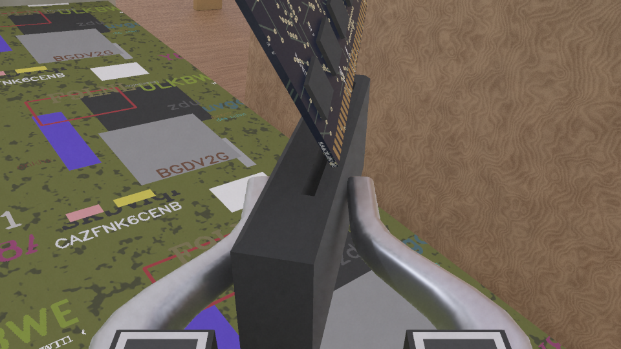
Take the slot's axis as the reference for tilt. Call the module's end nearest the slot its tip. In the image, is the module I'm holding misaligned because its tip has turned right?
Yes

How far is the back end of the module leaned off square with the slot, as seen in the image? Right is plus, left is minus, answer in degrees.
-23°

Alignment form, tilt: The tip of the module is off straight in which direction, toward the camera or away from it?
The tip is off straight by 14° away from the camera.

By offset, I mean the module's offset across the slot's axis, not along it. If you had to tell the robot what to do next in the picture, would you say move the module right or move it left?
I'd say move it left.

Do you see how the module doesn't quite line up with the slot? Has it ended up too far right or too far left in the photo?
It's ended up too far right.

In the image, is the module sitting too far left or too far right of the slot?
Right
